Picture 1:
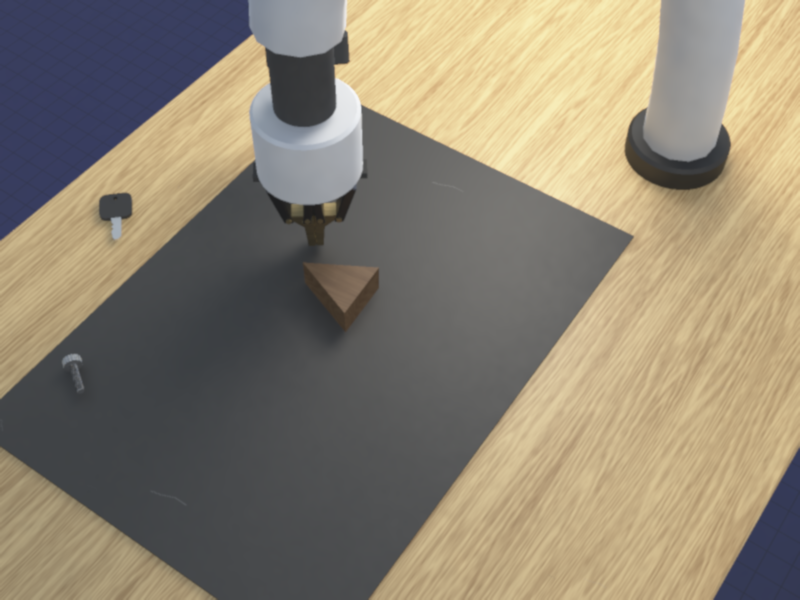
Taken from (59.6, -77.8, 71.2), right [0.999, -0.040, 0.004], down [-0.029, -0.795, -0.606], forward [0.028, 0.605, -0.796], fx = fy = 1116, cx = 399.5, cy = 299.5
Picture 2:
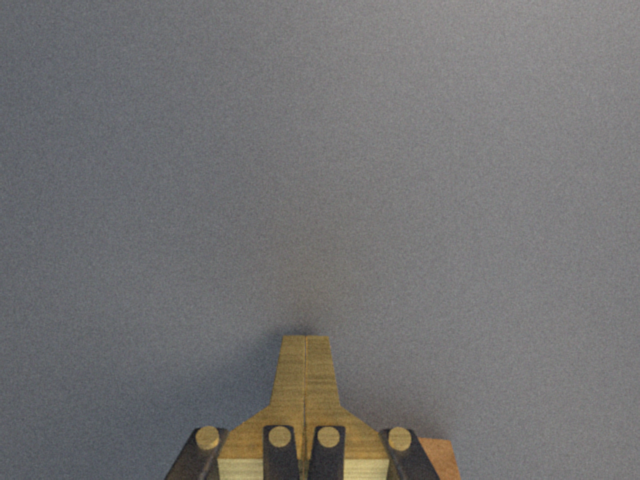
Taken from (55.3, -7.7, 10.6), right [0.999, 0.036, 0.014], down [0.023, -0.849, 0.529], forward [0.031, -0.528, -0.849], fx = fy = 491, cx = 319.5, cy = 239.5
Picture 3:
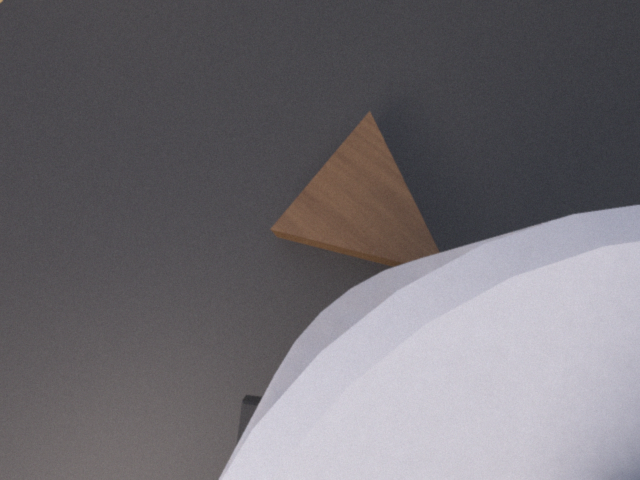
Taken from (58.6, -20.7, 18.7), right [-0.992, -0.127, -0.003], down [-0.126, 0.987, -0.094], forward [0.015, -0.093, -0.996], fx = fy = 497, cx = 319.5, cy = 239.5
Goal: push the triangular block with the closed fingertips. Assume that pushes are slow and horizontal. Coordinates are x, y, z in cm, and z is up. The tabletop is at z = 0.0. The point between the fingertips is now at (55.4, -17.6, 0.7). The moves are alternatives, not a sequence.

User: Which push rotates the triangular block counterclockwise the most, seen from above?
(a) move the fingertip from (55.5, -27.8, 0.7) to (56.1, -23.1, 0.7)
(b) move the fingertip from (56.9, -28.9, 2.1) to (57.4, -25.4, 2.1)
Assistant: (b)
